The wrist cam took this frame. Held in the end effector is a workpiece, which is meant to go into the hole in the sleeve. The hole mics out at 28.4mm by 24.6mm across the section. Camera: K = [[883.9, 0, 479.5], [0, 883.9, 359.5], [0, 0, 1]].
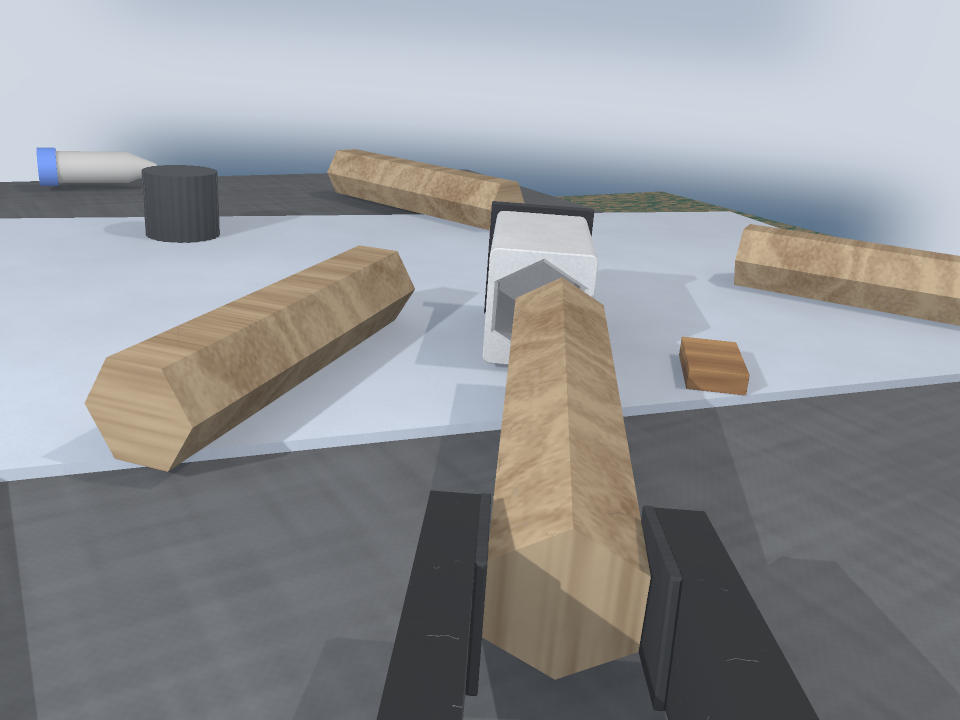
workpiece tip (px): (557, 325)
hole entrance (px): (539, 311)
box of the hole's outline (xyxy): [494, 265, 584, 355]
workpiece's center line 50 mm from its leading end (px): (559, 404)
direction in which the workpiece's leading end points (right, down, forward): [0.07, -0.38, 0.92]
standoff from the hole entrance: 11.8 mm
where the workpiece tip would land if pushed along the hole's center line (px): (556, 312)

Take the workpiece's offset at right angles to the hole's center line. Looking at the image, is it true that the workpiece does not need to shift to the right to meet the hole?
Yes

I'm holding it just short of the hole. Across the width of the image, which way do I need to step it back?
To the left.

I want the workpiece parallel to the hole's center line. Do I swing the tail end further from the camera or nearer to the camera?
nearer

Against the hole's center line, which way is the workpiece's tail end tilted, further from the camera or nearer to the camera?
further

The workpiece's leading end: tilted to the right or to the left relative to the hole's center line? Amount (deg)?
right, 1.3°

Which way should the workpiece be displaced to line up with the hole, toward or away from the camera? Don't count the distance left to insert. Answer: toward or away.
toward
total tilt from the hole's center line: 2.5°
